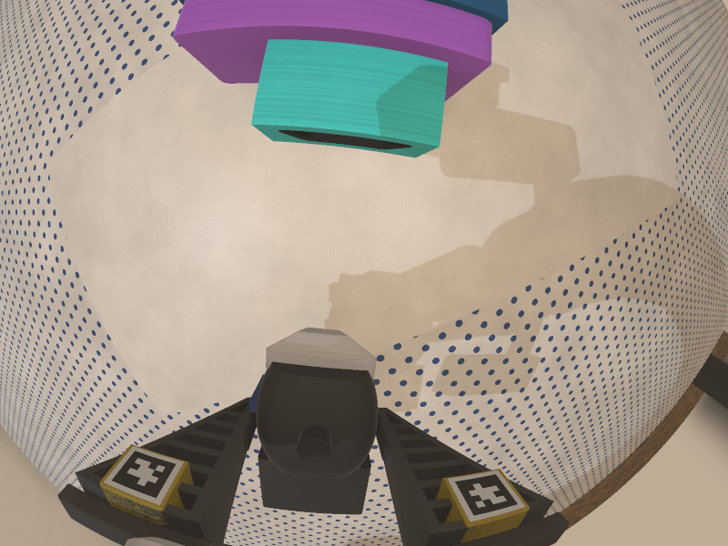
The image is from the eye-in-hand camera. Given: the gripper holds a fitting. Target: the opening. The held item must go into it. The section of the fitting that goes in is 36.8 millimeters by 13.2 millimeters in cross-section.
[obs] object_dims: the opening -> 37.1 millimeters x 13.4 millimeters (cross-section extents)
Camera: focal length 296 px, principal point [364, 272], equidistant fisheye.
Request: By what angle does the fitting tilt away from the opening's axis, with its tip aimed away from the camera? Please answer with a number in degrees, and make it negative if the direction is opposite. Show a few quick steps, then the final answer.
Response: If it were straight, the fitting would be seen about 116° from end-on
It's seen about 108° from end-on
Its back end leans 116 - 108 = 8° towards the camera, so its tip points away from the camera
So: 8
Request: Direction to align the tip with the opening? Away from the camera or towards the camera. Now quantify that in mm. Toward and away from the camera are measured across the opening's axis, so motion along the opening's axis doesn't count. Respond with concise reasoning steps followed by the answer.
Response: Tip at [323, 331], opening at [344, 140]
Gap along the axis ≈ 62.2 mm
Pushed straight in, it lands at [344, 140]
Its miss has a component of 0.1 px towards the camera
Scale that way ≈ 0.59 px/mm
Offset = 0.1 / 0.59 = 0.2 mm
So: 0.2 mm away
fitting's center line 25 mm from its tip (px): [318, 395]
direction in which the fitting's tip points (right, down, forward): [0.11, -0.99, -0.10]
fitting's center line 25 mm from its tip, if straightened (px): [318, 389]
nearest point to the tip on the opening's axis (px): [323, 331]
